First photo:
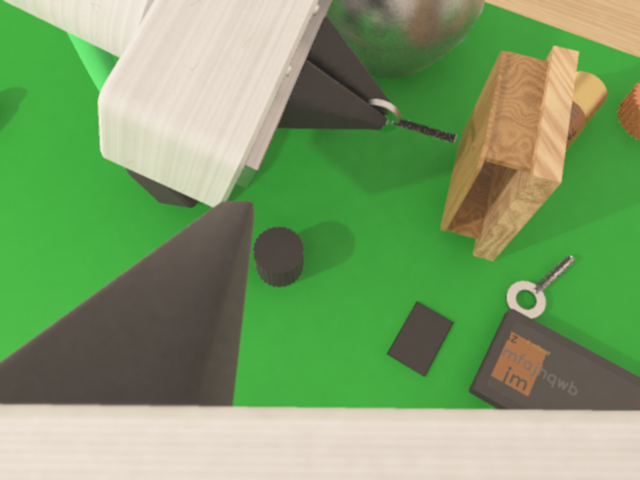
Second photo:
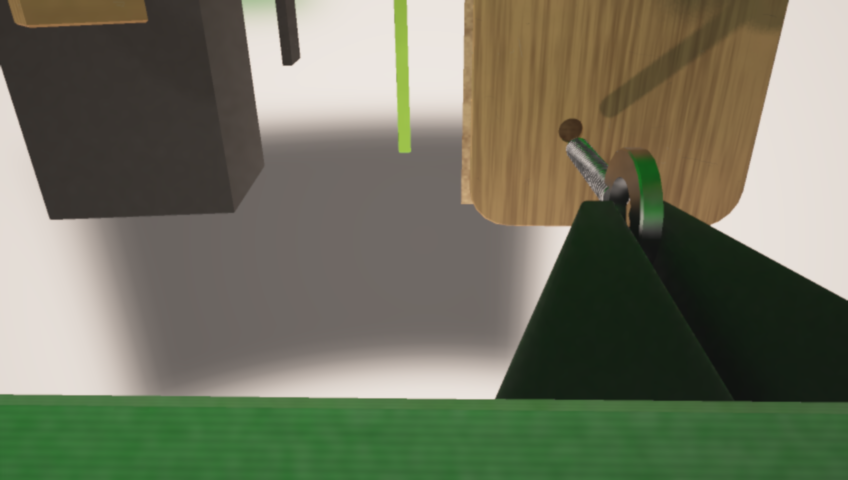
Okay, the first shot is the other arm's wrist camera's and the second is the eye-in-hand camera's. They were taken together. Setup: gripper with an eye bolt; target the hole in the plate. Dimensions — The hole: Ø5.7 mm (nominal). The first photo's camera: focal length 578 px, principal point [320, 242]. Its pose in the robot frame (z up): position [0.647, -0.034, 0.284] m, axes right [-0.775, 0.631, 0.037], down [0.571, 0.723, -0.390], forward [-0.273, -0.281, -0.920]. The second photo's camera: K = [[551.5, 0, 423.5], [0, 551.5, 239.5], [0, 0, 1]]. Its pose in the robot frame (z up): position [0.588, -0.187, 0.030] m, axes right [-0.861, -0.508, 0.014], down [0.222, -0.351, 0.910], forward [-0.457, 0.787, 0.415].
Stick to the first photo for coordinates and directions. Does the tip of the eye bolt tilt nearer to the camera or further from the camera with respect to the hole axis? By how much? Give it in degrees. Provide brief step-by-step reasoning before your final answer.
If it were straight, the eye bolt would be seen about 84° from end-on
It's seen about 85° from end-on
Its rear end leans 85 - 84 = 1° further from the camera, so its tip points nearer to the camera
Final answer: nearer, 1°
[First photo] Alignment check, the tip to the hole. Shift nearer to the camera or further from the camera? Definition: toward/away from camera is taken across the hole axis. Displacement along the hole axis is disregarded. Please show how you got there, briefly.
The first photo: tip at [455, 139], hole at [474, 146]
The second photo: tip at [577, 148], hole at [571, 130]
Let g be the gap along the axis, d the offset away from the first photo's camera, and s the offset downward in the first photo
s ≈ -0.9 mm
In the first photo it looks 8.9 mm out along the axis: 0.99 g + 0.13 d = 8.9
In the second photo it looks -1.1 mm across the axis (right is positive): 0.96 d - 0.28 s = -1.1
Solving: g = 9.2 mm, d = -1.4 mm
Final answer: further
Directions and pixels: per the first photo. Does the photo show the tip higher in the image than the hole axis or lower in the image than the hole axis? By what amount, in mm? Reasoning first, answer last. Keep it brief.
Tip at [455, 139], hole at [474, 146]
Gap along the axis ≈ 9.1 mm
Pushed straight in, it lands at [475, 144]
Its miss has a component of 1.9 px toward the top of the picture
Scale that way ≈ 2.25 px/mm
Offset = 1.9 / 2.25 = 0.8 mm
Final answer: higher, 0.8 mm
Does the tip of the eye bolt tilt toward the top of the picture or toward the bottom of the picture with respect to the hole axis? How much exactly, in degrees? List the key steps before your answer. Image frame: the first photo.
Tip at [455, 139]
30 mm back along its center line: [392, 120]
If it were straight, that would be at [391, 122]
The difference has a component of 2.8 px toward the top of the picture
At about 2.23 px/mm, that's 2.8 / 2.23 = 1.3 mm
Its rear end leans asin(1.3 / 30) = 2° that way, so its tip points toward the bottom of the picture
Final answer: down, 2°
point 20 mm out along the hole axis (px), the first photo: [431, 135]
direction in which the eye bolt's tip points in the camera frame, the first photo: [0.95, 0.31, -0.08]
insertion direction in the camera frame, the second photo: [0.08, -0.42, 0.91]
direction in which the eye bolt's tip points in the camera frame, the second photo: [0.03, -0.43, 0.90]
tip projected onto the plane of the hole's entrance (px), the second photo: [570, 137]
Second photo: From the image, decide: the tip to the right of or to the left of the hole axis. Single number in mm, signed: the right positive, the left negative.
-0.1
